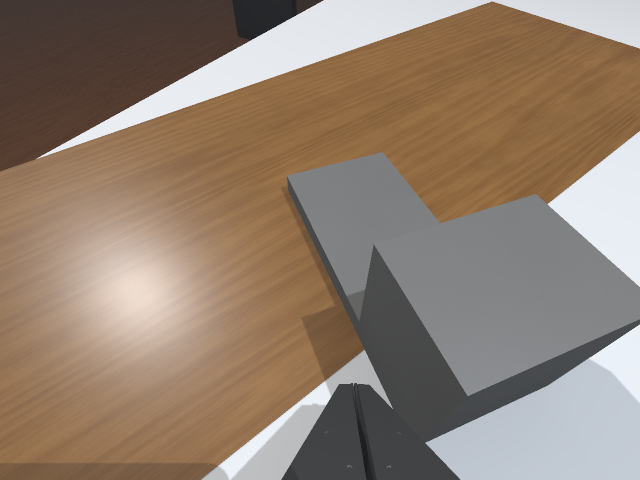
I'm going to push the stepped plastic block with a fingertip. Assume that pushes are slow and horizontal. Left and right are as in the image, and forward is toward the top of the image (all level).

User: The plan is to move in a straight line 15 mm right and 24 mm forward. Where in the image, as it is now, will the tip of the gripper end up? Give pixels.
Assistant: (393, 323)

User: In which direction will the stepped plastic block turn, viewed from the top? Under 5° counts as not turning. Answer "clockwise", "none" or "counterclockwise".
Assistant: none
